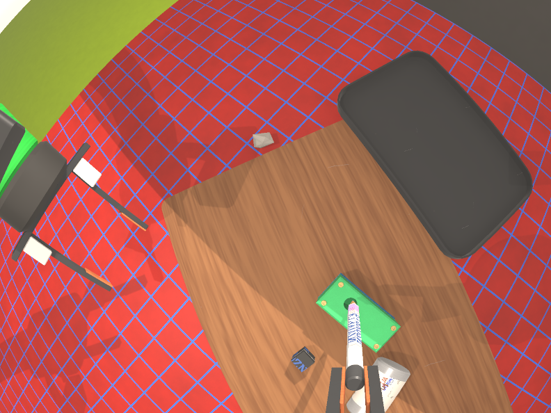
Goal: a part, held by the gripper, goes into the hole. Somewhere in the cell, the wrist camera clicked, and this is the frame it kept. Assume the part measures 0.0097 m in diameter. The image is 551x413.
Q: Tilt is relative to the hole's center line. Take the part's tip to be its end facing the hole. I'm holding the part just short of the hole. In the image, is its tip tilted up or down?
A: Up
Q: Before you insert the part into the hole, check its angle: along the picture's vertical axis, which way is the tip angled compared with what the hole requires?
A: Up
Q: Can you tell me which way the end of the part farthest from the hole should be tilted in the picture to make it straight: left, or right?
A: Right
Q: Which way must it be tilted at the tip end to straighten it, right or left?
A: left
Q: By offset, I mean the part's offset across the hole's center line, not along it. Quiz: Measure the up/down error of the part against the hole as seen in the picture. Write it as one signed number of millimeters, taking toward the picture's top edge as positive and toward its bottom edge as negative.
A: +4.9 mm
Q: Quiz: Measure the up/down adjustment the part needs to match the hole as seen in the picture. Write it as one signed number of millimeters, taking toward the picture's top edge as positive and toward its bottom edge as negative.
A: -4.9 mm
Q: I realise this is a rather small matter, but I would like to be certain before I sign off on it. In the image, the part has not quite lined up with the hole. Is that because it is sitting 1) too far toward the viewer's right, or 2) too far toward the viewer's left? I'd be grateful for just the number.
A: 1
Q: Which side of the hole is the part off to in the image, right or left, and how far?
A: Right, 1.7 mm
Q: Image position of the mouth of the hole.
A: (350, 304)
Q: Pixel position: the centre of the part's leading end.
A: (352, 300)
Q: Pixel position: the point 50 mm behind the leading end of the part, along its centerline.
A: (353, 321)
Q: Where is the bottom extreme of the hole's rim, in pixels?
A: (350, 310)
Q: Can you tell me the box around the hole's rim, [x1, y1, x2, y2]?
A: [343, 297, 357, 310]
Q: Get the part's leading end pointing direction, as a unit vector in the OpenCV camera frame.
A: [0.16, 0.12, 0.98]
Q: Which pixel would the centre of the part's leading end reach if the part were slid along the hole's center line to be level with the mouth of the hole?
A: (352, 299)
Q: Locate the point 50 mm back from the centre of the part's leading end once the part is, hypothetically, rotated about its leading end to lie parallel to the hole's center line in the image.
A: (356, 310)
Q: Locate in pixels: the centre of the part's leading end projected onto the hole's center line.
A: (350, 305)
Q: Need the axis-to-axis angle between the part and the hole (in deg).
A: 9.7 degrees
